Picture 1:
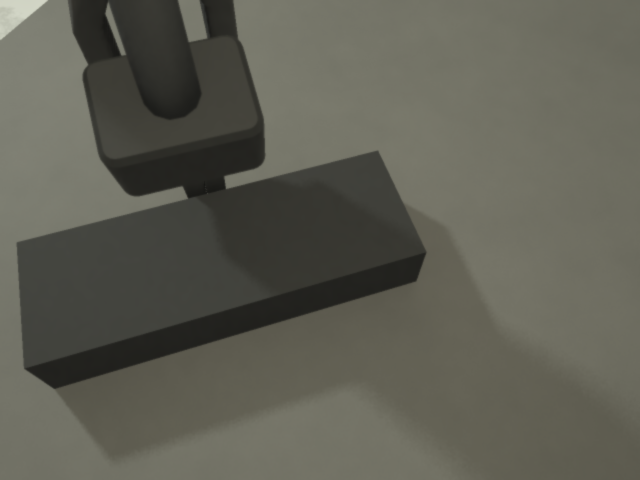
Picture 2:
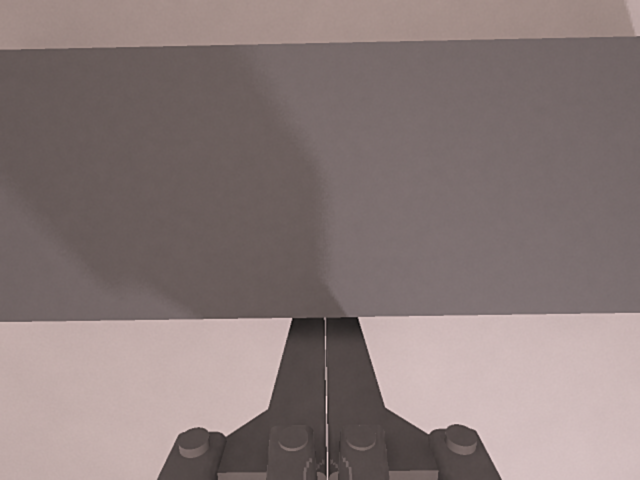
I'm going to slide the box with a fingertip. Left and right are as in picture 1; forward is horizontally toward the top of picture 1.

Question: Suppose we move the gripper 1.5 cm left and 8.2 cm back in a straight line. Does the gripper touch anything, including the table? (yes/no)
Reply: yes
